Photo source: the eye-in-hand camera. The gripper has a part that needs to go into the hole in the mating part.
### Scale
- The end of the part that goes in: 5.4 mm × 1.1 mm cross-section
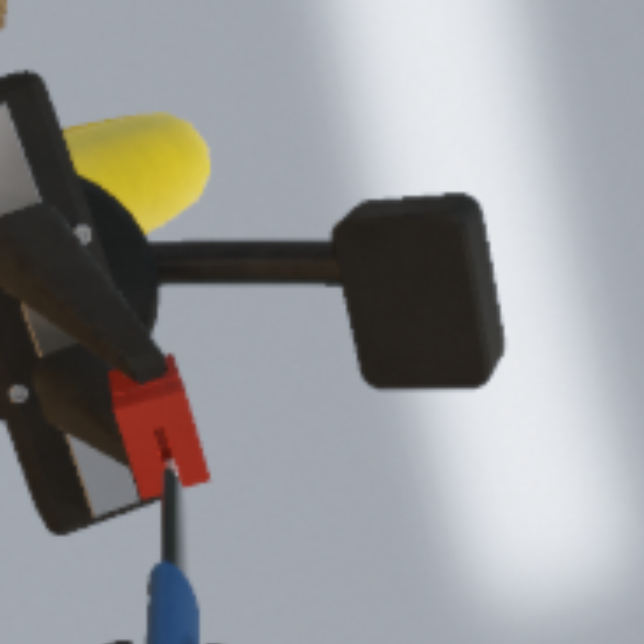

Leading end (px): (174, 474)
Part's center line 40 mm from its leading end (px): (173, 623)
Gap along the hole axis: 16.2 mm
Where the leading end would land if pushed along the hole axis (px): (165, 438)
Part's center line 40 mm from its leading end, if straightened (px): (203, 595)
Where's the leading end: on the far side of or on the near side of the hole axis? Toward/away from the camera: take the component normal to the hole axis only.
Near side
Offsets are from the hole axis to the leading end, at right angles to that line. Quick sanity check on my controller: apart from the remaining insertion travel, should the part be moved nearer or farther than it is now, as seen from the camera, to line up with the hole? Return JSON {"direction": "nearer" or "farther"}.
{"direction": "farther"}
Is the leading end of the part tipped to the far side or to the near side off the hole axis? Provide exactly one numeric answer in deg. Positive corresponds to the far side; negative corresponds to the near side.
-4
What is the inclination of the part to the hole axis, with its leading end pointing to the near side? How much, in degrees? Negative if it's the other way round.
4
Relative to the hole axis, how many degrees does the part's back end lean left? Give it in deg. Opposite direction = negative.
6
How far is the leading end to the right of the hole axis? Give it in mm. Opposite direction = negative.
0.6
